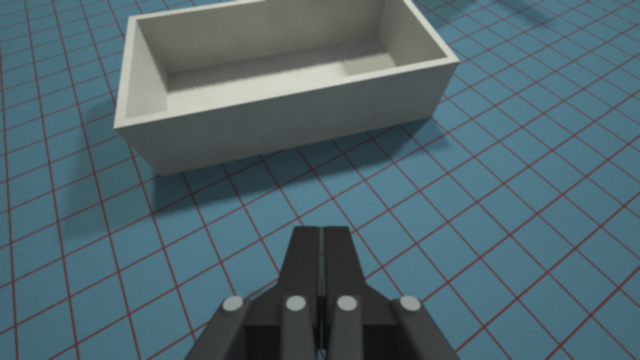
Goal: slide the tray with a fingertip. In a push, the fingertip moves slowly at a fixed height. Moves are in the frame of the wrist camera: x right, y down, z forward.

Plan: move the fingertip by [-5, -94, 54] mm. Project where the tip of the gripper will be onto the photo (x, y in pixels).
[313, 67]

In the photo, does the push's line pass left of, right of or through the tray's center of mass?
Right of it

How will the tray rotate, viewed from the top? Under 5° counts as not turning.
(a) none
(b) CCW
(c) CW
b
